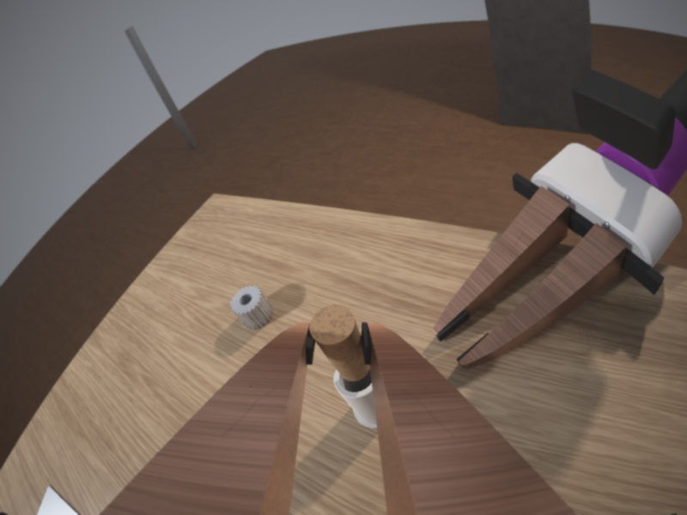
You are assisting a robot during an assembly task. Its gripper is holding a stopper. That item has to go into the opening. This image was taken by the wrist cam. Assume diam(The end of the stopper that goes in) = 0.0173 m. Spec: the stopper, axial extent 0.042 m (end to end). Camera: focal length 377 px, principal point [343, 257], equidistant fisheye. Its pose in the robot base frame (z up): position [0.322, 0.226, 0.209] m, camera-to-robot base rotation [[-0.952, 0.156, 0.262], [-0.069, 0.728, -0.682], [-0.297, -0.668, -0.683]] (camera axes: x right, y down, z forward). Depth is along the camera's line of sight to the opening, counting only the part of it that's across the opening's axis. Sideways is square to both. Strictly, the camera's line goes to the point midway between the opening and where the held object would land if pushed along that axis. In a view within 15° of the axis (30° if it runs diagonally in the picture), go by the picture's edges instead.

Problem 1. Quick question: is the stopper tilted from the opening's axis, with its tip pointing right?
no
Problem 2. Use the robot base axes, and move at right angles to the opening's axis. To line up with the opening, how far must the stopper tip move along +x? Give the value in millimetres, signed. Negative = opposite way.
1.0
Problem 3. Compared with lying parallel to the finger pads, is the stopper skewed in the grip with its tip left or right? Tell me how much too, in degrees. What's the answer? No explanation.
right, 14.3 degrees
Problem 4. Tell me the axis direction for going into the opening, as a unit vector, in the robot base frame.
[0.00, 0.00, -1.00]
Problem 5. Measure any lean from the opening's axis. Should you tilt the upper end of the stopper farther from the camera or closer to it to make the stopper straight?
farther
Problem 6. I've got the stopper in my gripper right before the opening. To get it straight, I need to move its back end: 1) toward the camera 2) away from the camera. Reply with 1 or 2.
2
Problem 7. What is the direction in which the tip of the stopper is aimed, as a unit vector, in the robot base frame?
[0.07, -0.05, -1.00]
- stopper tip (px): [354, 367]
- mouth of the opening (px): [356, 375]
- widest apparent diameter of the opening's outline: 37 px
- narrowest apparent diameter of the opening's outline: 31 px
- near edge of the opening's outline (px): [365, 389]
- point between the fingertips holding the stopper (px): [338, 330]
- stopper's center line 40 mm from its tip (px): [332, 326]
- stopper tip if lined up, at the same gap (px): [352, 369]
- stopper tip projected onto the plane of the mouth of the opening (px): [358, 373]
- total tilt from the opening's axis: 4.7 degrees
